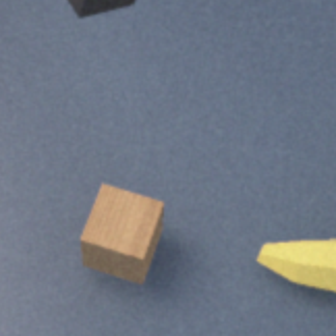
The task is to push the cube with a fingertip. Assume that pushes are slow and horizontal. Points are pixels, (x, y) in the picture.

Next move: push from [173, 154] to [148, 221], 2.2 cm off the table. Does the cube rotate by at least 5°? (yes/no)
yes
